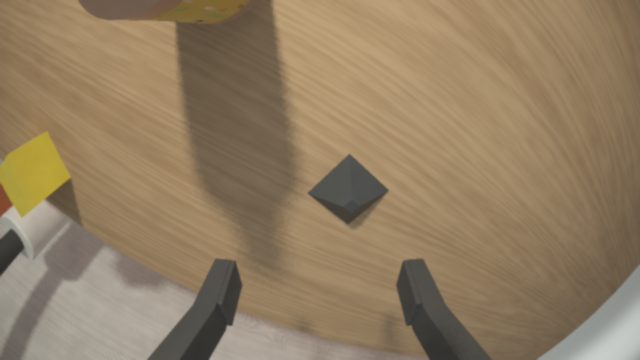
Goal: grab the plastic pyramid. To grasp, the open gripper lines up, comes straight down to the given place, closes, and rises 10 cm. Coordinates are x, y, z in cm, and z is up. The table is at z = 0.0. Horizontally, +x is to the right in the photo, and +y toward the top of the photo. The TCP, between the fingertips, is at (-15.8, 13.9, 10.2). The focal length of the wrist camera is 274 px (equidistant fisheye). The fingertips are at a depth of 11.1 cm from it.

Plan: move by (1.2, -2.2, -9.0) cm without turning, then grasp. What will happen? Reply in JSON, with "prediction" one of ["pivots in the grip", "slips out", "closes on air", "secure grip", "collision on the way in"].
{"prediction": "slips out"}

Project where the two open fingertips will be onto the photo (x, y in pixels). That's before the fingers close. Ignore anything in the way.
(288, 201) and (381, 201)

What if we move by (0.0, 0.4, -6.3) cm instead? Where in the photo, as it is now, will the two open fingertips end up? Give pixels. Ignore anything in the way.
(262, 190) and (376, 190)

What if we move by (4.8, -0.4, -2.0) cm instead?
(347, 250) and (472, 243)

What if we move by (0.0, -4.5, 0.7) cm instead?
(254, 337) and (384, 337)

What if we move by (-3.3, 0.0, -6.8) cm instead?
(215, 191) and (321, 192)
